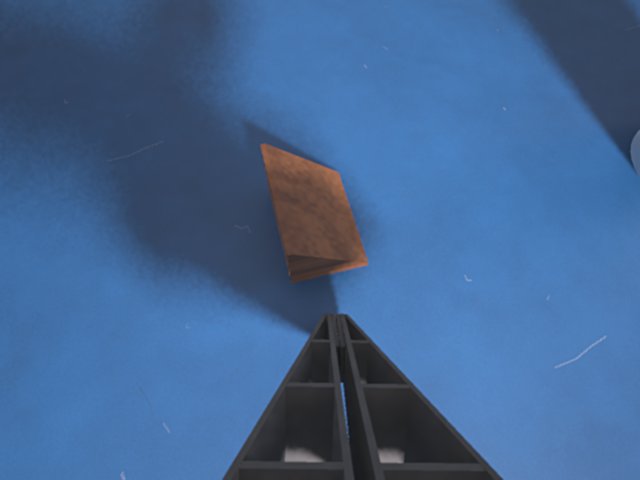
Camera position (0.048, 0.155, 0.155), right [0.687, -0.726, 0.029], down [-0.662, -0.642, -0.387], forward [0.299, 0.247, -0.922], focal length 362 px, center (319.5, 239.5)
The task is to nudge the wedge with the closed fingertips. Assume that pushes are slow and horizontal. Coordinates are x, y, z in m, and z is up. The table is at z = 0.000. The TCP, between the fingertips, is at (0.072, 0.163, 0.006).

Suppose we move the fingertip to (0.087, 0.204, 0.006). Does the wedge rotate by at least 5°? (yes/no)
yes
